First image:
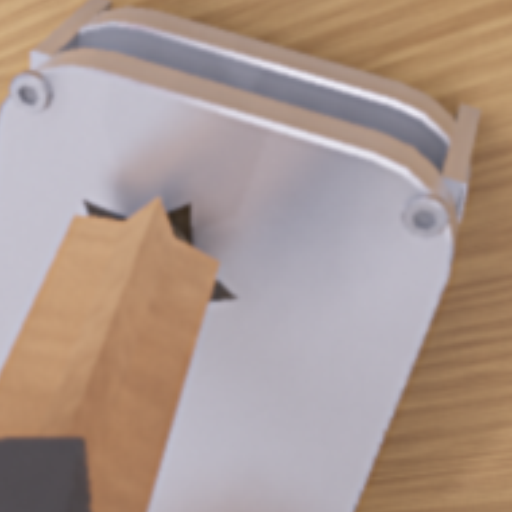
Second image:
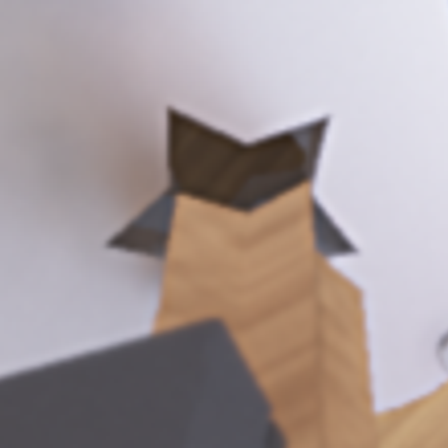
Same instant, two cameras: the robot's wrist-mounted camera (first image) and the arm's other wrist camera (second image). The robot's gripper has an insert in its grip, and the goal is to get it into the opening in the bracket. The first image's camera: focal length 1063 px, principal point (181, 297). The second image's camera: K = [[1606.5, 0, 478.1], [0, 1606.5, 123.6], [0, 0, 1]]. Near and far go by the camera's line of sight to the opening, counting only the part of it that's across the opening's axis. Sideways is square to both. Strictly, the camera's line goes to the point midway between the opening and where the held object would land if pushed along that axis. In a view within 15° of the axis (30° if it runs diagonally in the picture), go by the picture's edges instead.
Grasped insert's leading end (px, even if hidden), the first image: (144, 251)
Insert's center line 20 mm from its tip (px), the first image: (106, 350)
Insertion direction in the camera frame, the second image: [-0.24, -0.38, 0.89]
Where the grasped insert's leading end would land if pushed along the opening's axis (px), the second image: (252, 253)
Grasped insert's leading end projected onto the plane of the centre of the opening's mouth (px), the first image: (150, 240)
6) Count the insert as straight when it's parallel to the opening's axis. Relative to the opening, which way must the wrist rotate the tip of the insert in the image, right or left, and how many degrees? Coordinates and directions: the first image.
Right, 8 degrees
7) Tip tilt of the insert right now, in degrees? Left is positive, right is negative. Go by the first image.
+8°
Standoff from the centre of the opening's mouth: 0.29 cm
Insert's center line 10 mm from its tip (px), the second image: (253, 309)
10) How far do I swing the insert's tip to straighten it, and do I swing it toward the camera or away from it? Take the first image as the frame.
3°, away from the camera
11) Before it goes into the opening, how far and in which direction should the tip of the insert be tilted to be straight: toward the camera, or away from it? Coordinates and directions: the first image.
3° away from the camera
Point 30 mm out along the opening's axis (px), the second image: (278, 365)
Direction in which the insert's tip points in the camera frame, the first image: [0.21, -0.66, 0.73]
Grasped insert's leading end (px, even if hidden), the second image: (255, 266)
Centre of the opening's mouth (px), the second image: (239, 211)
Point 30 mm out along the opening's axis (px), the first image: (65, 399)
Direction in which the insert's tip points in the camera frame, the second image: [-0.11, -0.33, 0.94]
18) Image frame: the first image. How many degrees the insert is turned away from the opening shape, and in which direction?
12° counterclockwise
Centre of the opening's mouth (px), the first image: (148, 268)
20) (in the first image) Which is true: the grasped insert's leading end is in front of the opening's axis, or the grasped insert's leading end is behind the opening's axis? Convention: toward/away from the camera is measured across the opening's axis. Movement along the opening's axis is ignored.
In front
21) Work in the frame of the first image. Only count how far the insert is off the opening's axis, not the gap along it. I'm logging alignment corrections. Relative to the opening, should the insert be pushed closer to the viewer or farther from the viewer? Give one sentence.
It should be pushed farther from the viewer.
